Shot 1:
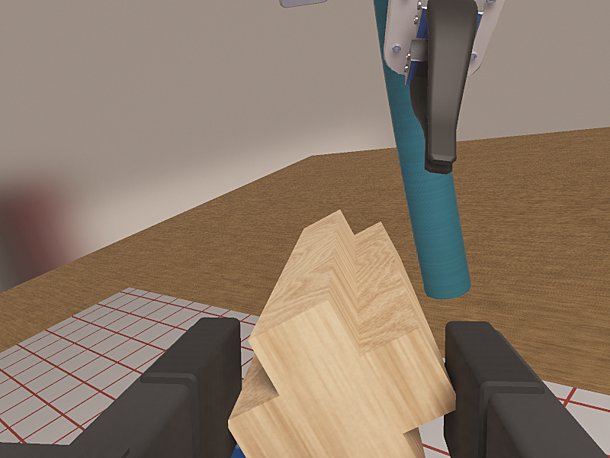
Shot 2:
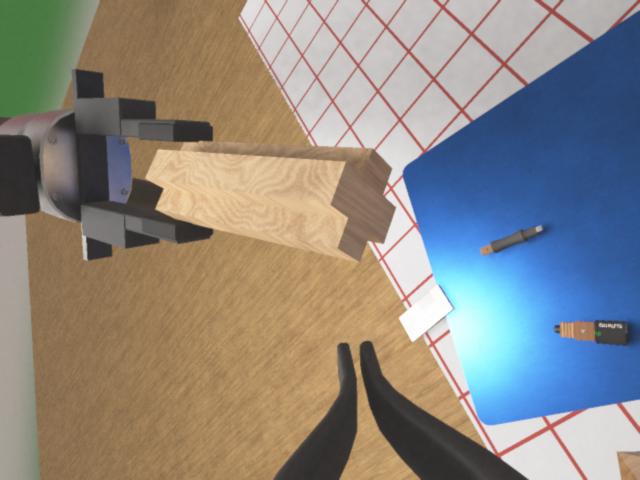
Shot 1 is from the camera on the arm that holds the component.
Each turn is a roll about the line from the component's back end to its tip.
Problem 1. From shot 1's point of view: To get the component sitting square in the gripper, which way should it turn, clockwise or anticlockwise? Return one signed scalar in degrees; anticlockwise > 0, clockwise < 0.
-28
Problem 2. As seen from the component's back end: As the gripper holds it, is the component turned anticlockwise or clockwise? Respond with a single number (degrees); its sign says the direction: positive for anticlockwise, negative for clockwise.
+28
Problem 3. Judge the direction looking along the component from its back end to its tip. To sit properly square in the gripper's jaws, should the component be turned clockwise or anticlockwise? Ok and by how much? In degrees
Clockwise, 28°
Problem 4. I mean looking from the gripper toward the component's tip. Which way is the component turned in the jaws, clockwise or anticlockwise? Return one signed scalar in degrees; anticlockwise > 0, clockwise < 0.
+28
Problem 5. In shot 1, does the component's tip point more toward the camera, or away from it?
Away
